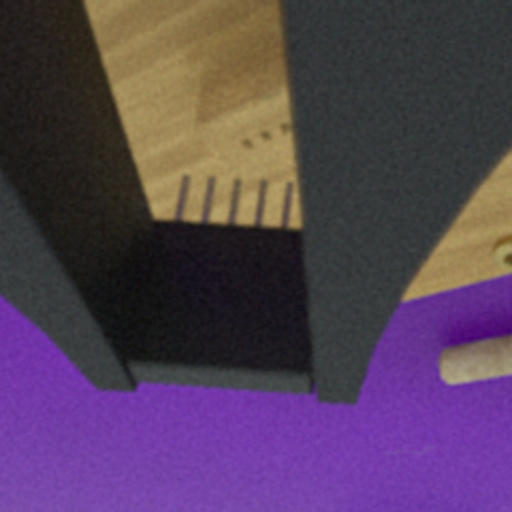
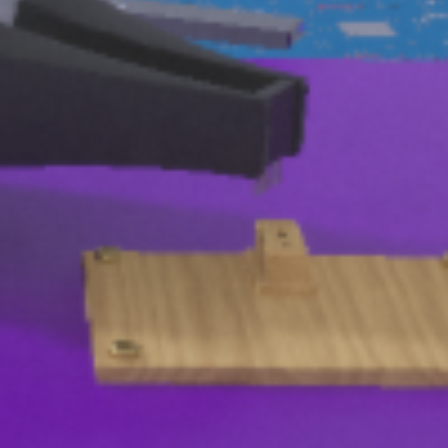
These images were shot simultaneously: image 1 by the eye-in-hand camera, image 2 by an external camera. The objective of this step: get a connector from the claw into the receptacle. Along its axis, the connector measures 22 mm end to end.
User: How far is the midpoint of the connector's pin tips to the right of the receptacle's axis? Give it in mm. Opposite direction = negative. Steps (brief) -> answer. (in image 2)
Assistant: Tip at (266, 189), receptacle at (281, 235)
Gap along the axis ≈ 10.3 mm
Pushed straight in, it lands at (263, 236)
Its miss has a component of 17.9 px left
Scale that way ≈ 4.74 px/mm
Offset = 17.9 / 4.74 = 3.8 mm
Answer: -3.8
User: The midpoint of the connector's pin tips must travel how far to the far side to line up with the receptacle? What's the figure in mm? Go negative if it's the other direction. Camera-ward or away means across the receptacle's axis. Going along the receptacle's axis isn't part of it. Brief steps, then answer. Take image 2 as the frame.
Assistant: Image 2: tip at (266, 189), receptacle at (281, 235)
Image 1: tip at (251, 181), receptacle at (295, 125)
Let g be the gap along the axis, d the offset away from image 2's camera, and s the offset to the right in image 2
s ≈ -3.8 mm
In image 2 it looks 9.2 mm out along the axis: 0.95 g + 0.3 d = 9.2
In image 1 it looks -3.6 mm across the axis (right is positive): 0.86 d + 0.52 s = -3.6
Solving: g = 10.3 mm, d = -1.9 mm
Answer: 1.9
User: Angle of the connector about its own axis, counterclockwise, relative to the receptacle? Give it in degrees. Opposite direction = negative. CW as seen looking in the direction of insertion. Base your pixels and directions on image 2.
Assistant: -30
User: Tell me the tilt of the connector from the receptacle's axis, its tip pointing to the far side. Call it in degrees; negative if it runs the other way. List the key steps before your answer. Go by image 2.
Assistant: If it were straight, the connector would be seen about 73° from end-on
It's seen about 73° from end-on
Its rear end leans 73 - 73 = 0°
Answer: 0
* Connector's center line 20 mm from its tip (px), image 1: (224, 360)
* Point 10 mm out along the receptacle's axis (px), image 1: (286, 201)
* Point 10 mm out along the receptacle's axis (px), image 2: (284, 189)
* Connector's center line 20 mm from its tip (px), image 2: (272, 97)
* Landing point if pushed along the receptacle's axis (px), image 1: (263, 101)
